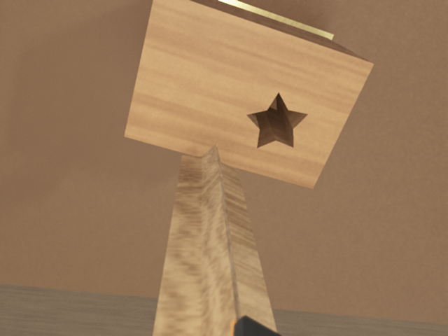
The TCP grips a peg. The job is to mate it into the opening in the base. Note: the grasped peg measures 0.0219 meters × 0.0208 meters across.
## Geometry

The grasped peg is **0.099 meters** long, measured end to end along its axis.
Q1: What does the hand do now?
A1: Swing the peg's tail end 3.1 deg to the left and 6.0 deg further from the camera, pivoting on its tip. Roll it 17.4 deg anticlockwise, as seen from its tail end. Move the peg 28.7 mm to the right and 11.5 mm nearer to the camera. Then push it straight in.

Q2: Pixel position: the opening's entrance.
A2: (276, 124)

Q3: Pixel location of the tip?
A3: (207, 171)

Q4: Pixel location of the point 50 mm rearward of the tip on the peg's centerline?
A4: (209, 241)

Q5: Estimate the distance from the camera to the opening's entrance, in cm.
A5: 14.6 cm

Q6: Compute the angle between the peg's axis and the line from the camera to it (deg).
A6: 21.1 deg

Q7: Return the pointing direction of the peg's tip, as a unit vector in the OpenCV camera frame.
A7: [-0.05, -0.35, 0.93]

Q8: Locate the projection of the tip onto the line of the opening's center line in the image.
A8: (280, 132)

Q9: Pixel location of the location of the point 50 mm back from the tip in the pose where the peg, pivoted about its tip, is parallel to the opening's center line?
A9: (203, 259)

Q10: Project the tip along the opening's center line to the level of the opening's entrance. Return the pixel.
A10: (208, 161)
